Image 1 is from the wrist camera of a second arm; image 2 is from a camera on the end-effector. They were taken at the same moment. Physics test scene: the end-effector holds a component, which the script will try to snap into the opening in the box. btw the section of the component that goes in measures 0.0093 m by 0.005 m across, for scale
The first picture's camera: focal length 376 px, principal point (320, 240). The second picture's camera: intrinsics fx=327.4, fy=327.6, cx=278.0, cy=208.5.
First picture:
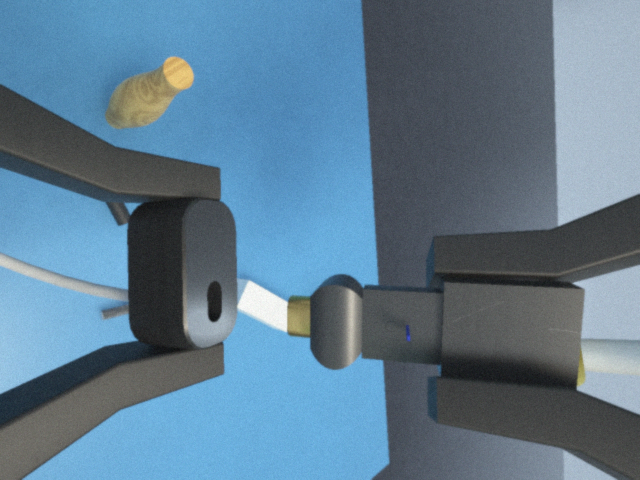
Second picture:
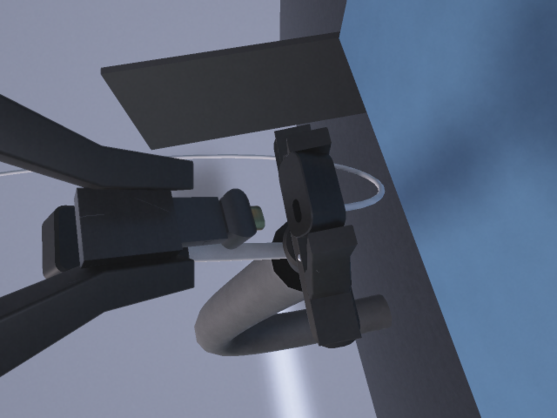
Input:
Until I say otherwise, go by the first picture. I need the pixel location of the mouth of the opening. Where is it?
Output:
(214, 301)
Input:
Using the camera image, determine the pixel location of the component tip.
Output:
(290, 315)
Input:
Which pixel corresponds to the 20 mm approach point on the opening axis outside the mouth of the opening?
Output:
(292, 305)
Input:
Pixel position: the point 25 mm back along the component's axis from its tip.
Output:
(405, 323)
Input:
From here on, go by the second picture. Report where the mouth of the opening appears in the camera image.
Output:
(297, 210)
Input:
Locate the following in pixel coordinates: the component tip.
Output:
(259, 217)
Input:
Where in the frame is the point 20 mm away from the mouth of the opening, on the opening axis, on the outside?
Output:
(250, 213)
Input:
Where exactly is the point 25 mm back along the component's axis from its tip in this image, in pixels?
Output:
(195, 221)
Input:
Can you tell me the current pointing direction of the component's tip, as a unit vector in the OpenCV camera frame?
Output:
[0.78, -0.03, 0.62]
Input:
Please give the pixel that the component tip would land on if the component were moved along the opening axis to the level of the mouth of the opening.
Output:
(302, 215)
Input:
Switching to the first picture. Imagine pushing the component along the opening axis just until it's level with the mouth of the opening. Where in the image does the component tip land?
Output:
(222, 311)
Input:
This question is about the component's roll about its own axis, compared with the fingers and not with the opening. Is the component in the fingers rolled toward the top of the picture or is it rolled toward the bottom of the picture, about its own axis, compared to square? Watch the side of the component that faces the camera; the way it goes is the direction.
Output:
Down
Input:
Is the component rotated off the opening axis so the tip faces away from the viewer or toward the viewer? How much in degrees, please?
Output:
11° toward
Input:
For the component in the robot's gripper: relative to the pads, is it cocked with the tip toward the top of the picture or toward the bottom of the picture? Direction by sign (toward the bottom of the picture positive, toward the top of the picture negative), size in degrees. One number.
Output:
-1
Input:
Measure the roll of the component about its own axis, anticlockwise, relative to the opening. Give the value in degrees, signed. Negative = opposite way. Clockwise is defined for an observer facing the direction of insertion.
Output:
5
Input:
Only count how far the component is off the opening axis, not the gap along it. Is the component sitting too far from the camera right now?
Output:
Yes
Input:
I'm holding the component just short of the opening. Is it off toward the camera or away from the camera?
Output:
It's off away from the camera.
